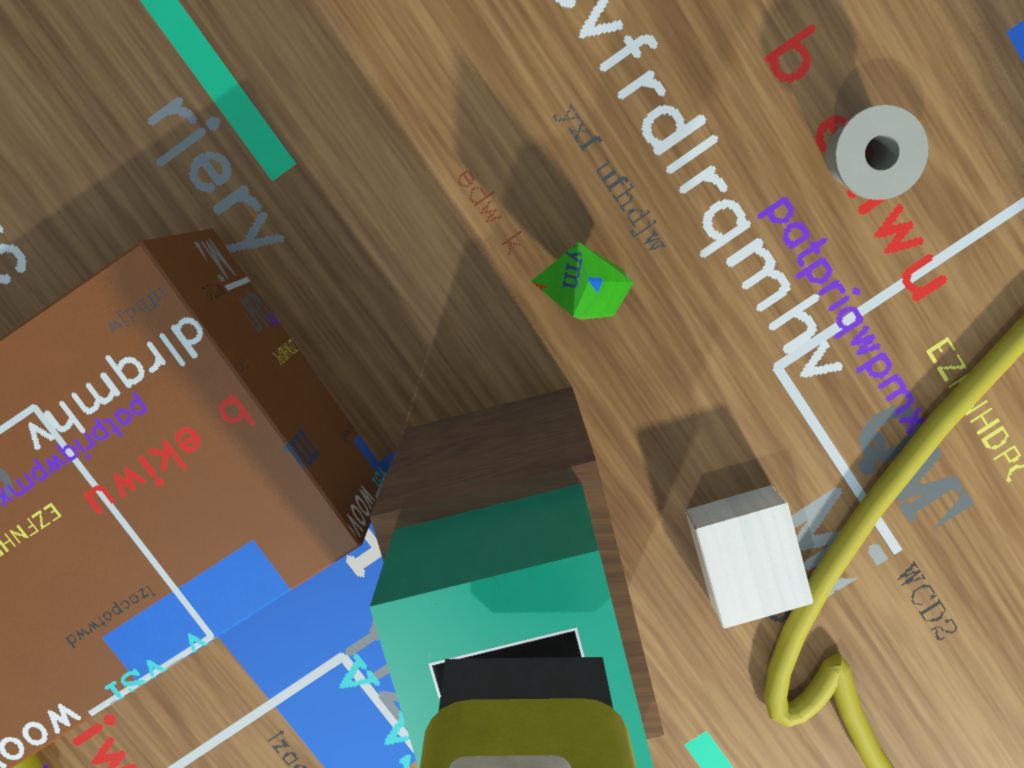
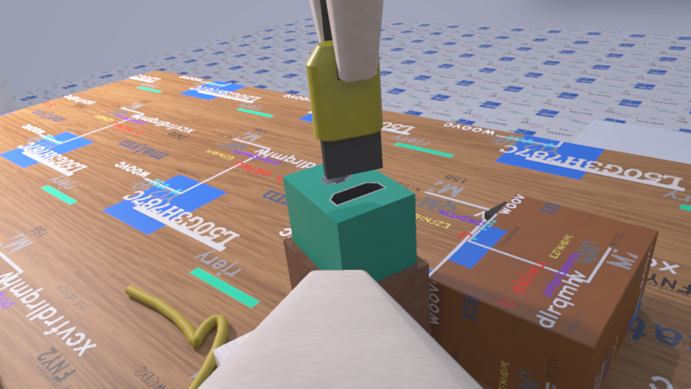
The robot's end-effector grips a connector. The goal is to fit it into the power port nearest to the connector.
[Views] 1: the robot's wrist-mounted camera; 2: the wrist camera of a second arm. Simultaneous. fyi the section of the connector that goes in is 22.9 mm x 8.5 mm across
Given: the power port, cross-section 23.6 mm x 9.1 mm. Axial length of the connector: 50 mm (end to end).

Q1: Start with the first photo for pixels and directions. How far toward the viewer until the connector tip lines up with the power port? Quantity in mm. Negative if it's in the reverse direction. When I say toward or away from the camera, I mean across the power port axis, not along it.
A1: -5.1
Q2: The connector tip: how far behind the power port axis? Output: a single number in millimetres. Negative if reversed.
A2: -5.1
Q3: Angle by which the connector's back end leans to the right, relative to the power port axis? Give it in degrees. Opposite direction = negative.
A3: 0
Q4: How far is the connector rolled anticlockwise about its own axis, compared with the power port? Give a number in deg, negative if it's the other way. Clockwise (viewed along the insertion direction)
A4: -14
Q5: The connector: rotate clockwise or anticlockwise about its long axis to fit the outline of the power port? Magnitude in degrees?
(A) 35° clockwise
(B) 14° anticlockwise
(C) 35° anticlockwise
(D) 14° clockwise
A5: B
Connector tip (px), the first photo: (524, 683)
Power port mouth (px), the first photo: (510, 673)
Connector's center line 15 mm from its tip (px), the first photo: (526, 739)
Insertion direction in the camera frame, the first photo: [-0.01, -0.19, 0.98]
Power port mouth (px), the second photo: (355, 192)
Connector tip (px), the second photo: (352, 169)
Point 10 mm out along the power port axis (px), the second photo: (354, 171)
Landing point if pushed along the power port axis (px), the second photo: (355, 198)
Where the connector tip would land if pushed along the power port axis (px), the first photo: (522, 643)
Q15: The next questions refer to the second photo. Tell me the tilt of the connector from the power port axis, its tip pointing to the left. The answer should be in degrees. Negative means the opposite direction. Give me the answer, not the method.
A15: 0
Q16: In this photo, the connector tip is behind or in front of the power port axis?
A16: In front
